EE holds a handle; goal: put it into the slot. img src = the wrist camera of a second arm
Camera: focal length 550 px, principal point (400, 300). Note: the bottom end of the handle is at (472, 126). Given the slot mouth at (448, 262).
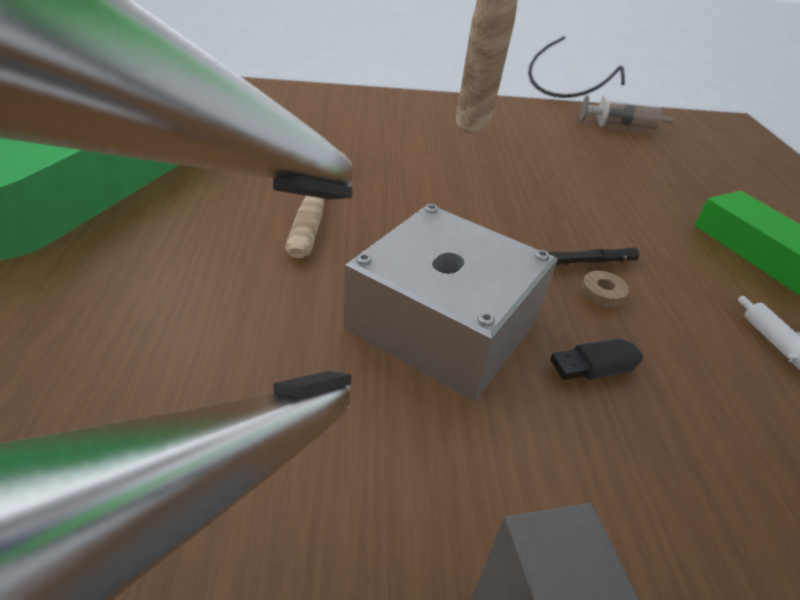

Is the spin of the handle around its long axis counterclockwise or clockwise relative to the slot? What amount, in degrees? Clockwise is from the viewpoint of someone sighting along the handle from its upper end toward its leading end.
clockwise, 12°

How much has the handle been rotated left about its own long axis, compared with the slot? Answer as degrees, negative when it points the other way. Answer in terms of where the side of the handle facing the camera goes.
12

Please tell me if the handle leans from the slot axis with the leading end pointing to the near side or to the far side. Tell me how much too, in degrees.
far side, 20°

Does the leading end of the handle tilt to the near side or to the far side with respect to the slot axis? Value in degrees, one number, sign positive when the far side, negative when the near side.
20
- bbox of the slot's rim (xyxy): [432, 252, 464, 273]
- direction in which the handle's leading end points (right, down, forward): [-0.04, 0.49, 0.87]
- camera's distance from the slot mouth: 22.9 cm
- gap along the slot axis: 59 mm
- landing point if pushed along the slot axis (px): (448, 263)
